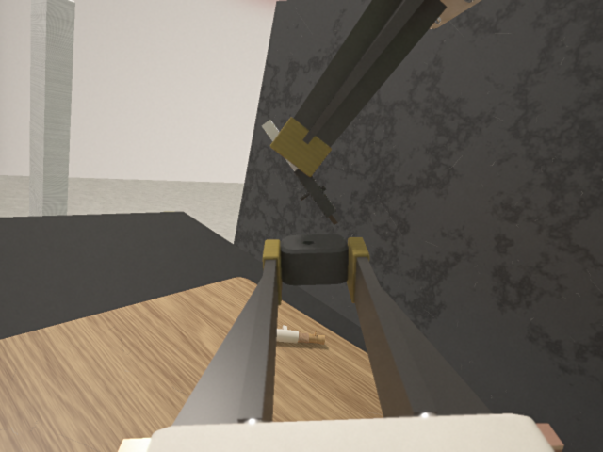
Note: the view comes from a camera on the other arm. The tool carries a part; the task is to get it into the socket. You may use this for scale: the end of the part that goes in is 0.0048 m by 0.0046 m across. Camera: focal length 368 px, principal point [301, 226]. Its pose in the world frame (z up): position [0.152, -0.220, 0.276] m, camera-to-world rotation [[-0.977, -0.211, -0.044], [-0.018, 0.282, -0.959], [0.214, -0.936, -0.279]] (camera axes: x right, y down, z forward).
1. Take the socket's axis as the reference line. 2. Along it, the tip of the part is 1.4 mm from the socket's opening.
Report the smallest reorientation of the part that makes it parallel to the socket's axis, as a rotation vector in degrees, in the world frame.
[-1, -35, 0]

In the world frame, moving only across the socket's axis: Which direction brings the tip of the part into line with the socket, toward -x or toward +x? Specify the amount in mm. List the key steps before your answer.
Move to the right ≈ -13.8 mm, along [-0.97, 0.04, 0.24]
Move further from the camera ≈ -27.8 mm, along [-0.04, -1.00, 0.01]
x: -13.8 × -0.97 + -27.8 × -0.04 = 14.5 mm
Answer: +x, 14.5 mm

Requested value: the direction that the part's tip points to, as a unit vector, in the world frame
[-0.75, 0.02, -0.67]

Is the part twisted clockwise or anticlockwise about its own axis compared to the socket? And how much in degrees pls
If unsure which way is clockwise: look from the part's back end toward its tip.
Unclear from this view: probably between 31 deg clockwise and 18 deg anticlockwise. I'd look again from closer, or from another side.

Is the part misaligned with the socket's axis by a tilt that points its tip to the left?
No

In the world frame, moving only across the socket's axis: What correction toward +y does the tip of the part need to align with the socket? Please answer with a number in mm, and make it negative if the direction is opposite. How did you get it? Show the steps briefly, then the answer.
Move to the right ≈ -13.8 mm, along [-0.97, 0.04, 0.24]
Move further from the camera ≈ -27.8 mm, along [-0.04, -1.00, 0.01]
y: -13.8 × 0.04 + -27.8 × -1.0 = 27.2 mm
Answer: 27.2

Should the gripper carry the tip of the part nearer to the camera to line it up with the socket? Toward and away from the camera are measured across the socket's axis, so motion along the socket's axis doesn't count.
Yes

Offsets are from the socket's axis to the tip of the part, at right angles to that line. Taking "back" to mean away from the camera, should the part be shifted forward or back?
forward

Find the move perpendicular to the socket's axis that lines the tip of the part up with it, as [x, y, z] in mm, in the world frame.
[14.4, 27.2, -3.5]
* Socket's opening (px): [308, 242]
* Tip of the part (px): [337, 222]
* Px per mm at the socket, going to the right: 2.3
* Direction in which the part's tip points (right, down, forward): [0.59, 0.79, 0.20]
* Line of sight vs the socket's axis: 71 deg
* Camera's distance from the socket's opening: 16.3 cm
